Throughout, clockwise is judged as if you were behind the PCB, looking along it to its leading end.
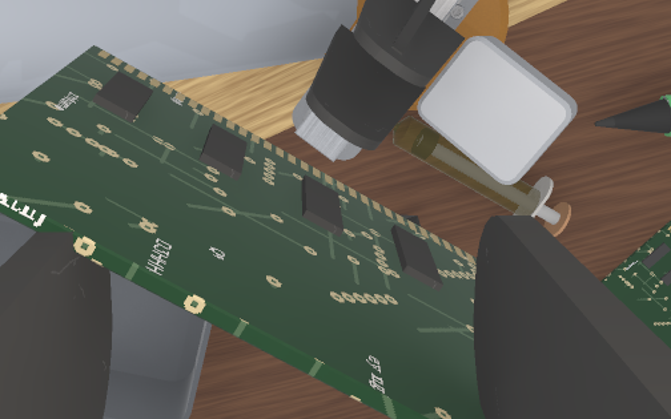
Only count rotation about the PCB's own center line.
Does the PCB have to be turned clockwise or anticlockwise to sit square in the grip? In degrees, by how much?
Anticlockwise, 30 degrees
